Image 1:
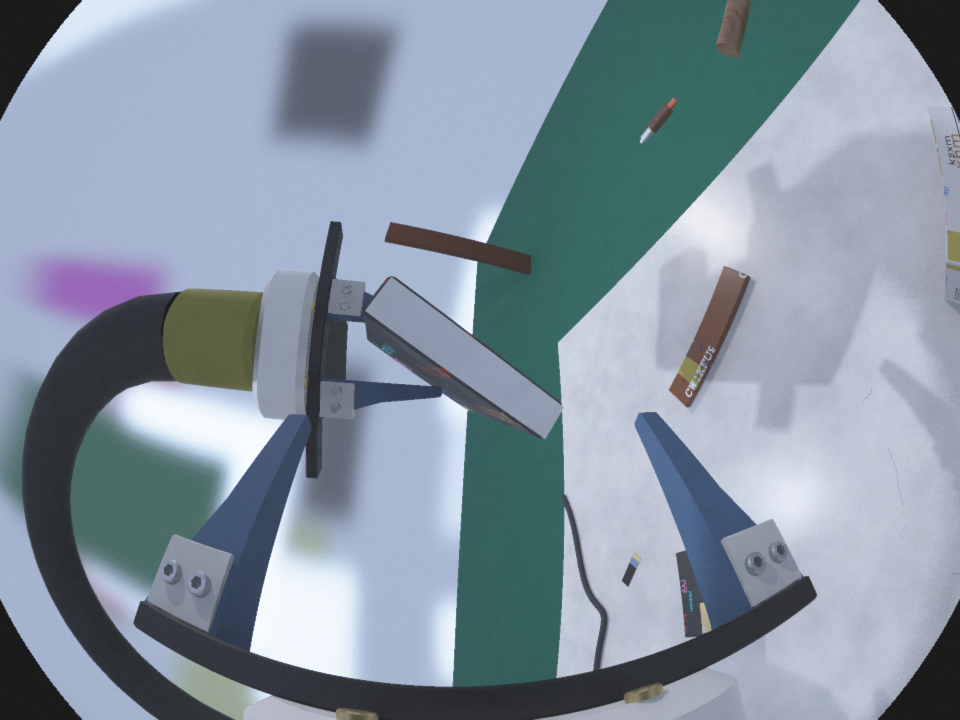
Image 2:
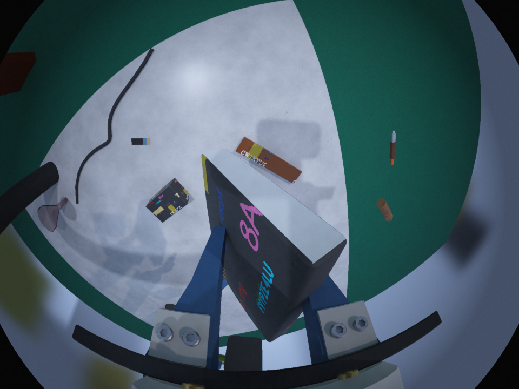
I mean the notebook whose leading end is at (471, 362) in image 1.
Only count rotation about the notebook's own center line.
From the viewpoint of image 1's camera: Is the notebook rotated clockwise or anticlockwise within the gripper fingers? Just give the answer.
Clockwise
